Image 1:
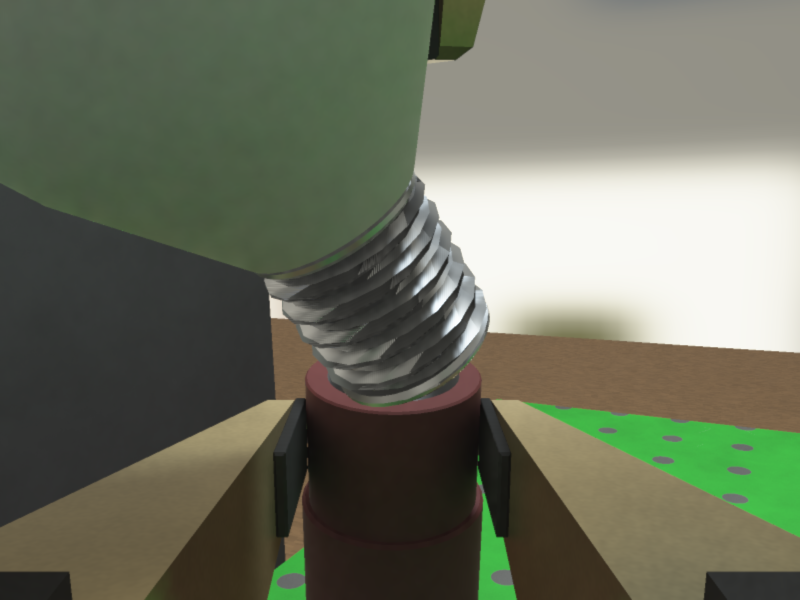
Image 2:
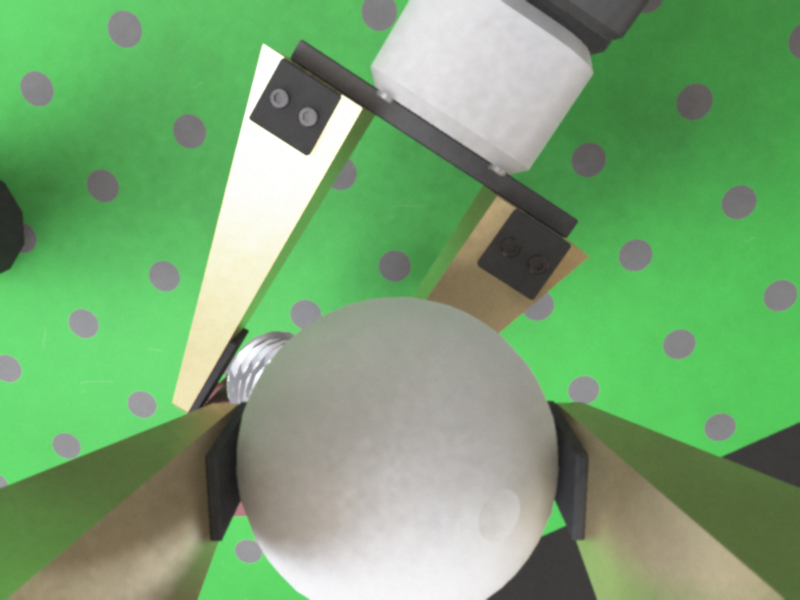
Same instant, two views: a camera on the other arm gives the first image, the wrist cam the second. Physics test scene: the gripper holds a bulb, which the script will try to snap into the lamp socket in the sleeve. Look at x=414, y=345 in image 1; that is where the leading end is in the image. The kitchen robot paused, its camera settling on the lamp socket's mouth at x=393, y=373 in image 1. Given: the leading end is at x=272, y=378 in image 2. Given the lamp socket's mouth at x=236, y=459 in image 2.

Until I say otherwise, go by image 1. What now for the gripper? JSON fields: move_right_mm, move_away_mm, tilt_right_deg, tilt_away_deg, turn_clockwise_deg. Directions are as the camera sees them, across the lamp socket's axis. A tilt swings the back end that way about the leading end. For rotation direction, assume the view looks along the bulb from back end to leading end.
{"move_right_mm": -3.6, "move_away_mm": 32.3, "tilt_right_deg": 28, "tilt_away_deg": 18, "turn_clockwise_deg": 0}
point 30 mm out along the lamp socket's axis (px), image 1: x=394, y=226
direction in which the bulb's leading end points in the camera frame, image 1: [0.46, 0.72, 0.51]
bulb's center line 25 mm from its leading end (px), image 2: x=315, y=404
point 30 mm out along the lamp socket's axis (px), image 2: x=208, y=504
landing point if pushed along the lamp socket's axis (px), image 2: x=284, y=362
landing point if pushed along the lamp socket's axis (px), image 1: x=412, y=454
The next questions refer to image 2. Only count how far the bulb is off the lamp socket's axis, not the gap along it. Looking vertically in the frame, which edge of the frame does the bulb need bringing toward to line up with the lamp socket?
The bottom edge
